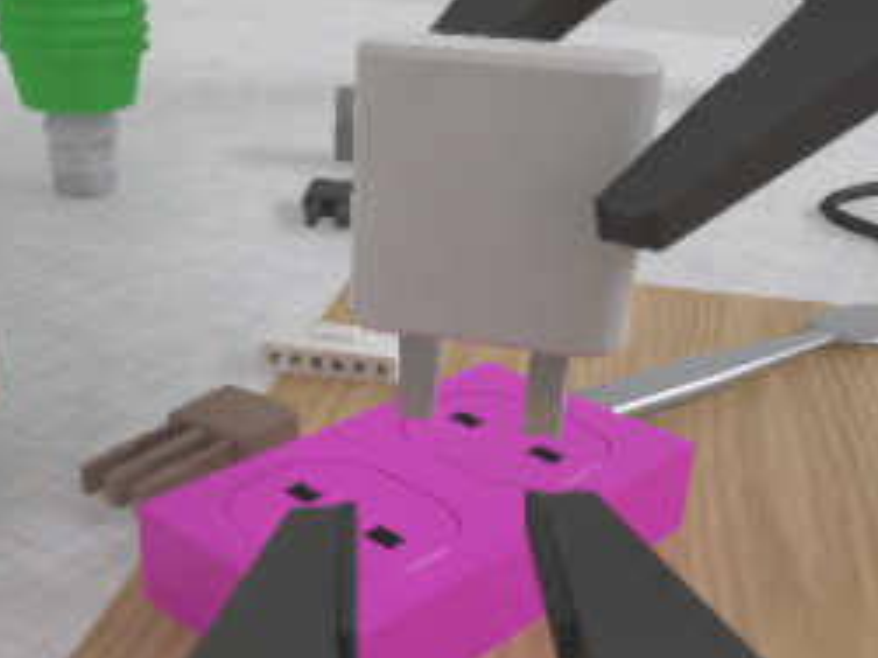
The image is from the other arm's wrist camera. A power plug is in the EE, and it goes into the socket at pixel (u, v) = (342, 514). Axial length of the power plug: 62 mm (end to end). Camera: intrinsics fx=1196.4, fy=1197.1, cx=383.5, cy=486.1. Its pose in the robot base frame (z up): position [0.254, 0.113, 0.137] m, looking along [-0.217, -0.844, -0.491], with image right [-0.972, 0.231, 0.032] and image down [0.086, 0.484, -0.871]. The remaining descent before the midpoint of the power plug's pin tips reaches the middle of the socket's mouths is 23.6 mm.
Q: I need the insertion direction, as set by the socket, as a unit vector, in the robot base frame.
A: [0.00, 0.00, -1.00]
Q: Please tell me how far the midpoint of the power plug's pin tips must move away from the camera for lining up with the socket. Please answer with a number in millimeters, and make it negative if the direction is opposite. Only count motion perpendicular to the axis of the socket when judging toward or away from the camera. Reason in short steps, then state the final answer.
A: Tip at [478, 424], socket at [342, 514]
Gap along the axis ≈ 23.6 mm
Pushed straight in, it lands at [469, 540]
Its miss has a component of 19.7 px nearer to the camera
Scale that way ≈ 2.8 px/mm
Offset = 19.7 / 2.8 = 7.0 mm
So: 7.0
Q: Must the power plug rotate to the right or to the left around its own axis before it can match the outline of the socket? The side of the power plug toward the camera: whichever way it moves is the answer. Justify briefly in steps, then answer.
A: Across its tip, its midline runs from [399, 413] to [559, 436]
Matched to the socket, that would run from [418, 398] to [543, 453]
So it's rolled about 30° to the right
So: left
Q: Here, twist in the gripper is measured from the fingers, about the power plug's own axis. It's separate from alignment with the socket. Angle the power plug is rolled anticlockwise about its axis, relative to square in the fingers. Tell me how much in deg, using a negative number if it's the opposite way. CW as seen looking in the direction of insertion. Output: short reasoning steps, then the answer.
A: Across its tip, its midline runs from [399, 413] to [559, 436]
Square in the fingers, that would run from [418, 398] to [543, 453]
So it's rolled about 30° anticlockwise
So: 30
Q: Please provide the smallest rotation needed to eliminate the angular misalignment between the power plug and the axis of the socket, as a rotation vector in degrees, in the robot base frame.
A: [0, 0, 0]
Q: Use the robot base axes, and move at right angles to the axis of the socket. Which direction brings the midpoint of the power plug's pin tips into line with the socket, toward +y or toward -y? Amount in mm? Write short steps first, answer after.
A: Move to the right ≈ -23.7 mm, along [-0.96, 0.27, 0.00]
Move further from the camera ≈ 7.0 mm, along [-0.27, -0.96, 0.00]
y: -23.7 × 0.27 + 7.0 × -0.96 = -13.1 mm
So: 13.1 mm -y
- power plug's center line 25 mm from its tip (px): [489, 287]
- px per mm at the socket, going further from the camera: 2.7
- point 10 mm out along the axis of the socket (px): [343, 467]
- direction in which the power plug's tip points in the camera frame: [-0.03, 0.87, 0.49]
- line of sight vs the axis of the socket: 59 deg
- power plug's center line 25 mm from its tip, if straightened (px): [489, 287]
